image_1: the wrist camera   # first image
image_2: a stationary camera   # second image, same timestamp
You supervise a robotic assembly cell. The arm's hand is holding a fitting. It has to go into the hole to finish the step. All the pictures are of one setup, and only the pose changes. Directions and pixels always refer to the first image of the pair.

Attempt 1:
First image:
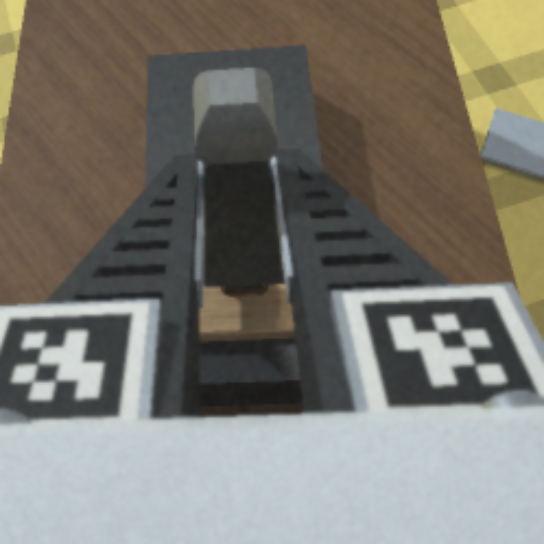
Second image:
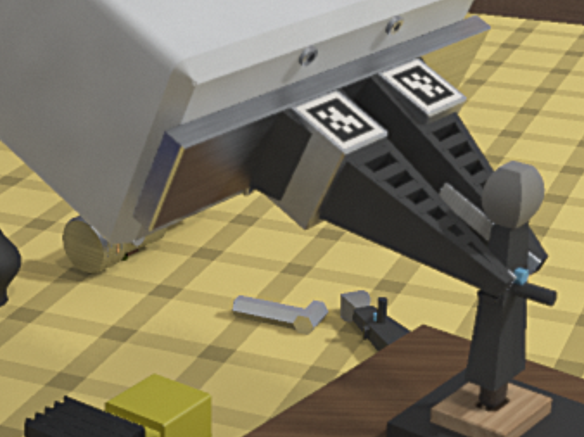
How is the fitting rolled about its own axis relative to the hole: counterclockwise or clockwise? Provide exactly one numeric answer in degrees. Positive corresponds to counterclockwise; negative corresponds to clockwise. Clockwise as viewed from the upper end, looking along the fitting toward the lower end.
0

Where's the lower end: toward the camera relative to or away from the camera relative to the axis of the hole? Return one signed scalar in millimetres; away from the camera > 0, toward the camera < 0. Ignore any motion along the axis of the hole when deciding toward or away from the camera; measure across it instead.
0.0

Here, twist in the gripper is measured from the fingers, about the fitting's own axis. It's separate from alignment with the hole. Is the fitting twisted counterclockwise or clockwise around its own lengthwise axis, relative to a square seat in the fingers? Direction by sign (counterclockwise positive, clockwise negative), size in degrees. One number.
0

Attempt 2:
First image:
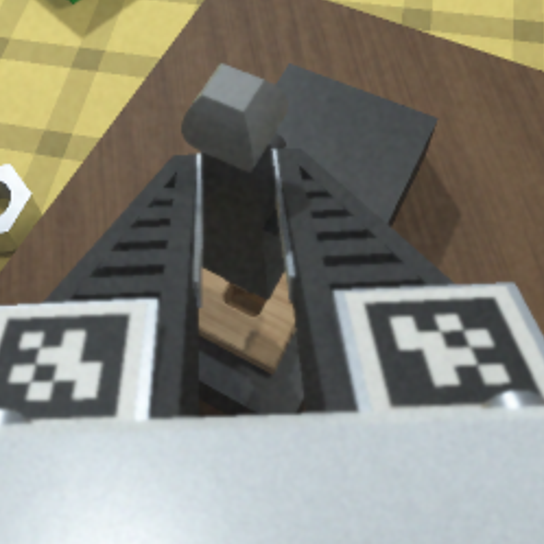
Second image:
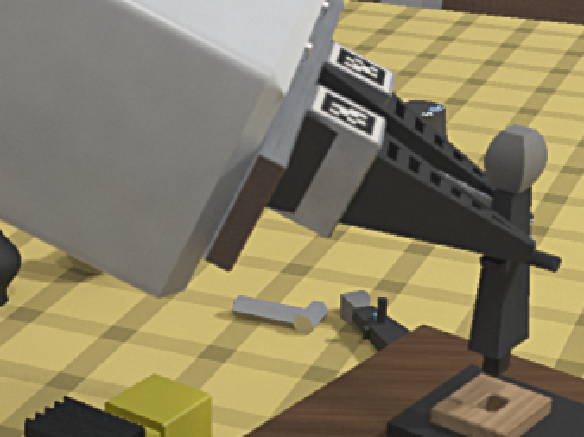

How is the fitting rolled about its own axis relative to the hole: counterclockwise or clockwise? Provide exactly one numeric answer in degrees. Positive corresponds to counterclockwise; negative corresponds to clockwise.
0

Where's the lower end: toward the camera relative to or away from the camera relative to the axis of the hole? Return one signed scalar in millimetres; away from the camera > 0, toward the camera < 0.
0.1

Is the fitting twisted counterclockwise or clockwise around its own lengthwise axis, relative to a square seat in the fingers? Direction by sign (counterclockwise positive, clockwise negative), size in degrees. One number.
-31
